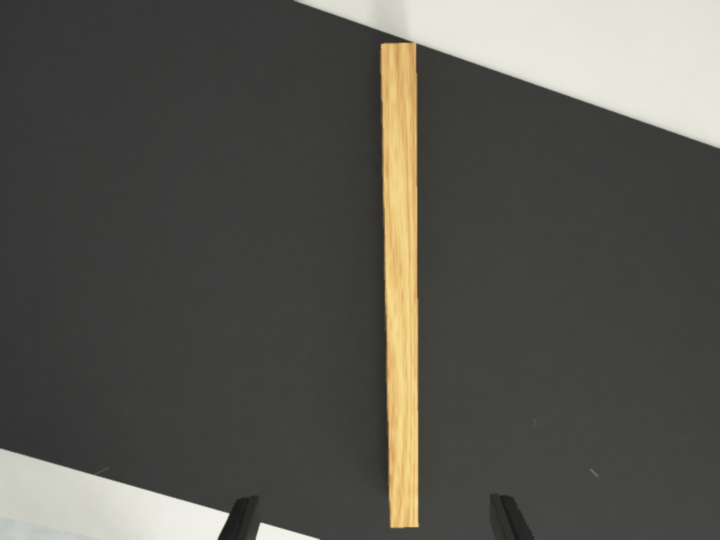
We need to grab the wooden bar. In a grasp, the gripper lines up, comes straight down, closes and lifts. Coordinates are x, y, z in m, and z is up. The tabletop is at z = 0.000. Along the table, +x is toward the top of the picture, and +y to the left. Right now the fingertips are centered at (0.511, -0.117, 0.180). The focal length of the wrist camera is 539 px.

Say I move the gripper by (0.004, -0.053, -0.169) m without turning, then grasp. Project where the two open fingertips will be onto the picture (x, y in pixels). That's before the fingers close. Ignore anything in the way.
(409, 303) and (517, 301)

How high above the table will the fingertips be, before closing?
0.010 m

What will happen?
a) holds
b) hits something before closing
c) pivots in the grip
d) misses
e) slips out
b

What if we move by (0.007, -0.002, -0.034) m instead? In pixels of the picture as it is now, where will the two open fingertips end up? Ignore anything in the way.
(284, 419) and (473, 417)

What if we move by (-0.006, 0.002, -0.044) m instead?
(278, 438) and (453, 436)

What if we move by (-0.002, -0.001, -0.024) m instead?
(278, 463) and (475, 462)

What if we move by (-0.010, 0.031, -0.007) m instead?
(157, 519) and (372, 518)

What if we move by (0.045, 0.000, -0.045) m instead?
(280, 298) and (467, 295)

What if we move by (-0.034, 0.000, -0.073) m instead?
(298, 461) and (445, 459)

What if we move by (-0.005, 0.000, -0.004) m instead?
(263, 513) and (485, 512)
